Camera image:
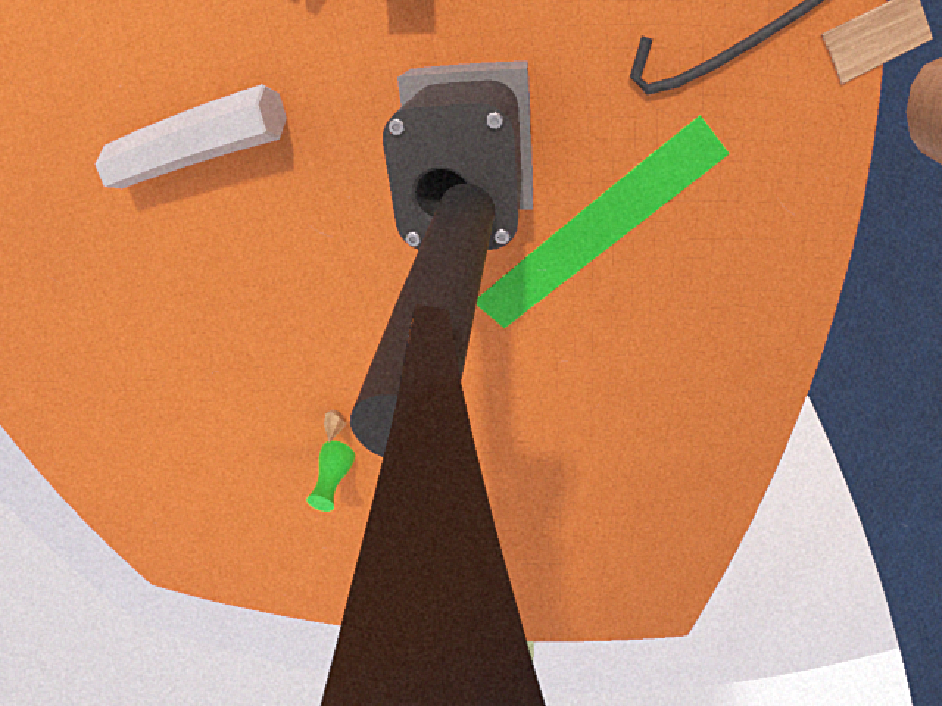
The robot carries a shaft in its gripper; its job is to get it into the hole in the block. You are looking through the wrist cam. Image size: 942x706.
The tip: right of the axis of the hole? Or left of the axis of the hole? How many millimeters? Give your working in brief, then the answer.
Tip at (467, 209), hole at (441, 195)
Gap along the axis ≈ 3.8 mm
Pushed straight in, it lands at (468, 204)
Its miss has a component of 28.0 px right
Scale that way ≈ 3.09 px/mm
Offset = 28.0 / 3.09 = 9.1 mm
Final answer: Right, 9.1 mm

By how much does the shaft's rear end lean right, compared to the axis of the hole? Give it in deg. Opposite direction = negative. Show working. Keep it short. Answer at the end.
Tip at (467, 209)
50 mm back along its center line: (440, 294)
If it were straight, that would be at (441, 294)
The difference has a component of 1.6 px left
At about 4.23 px/mm, that's 1.6 / 4.23 = 0.4 mm
Its rear end leans asin(0.4 / 50) = 0° that way
Final answer: 0
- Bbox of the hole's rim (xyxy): [414, 170, 469, 220]
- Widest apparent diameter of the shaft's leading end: 56 px
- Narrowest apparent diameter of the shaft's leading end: 50 px
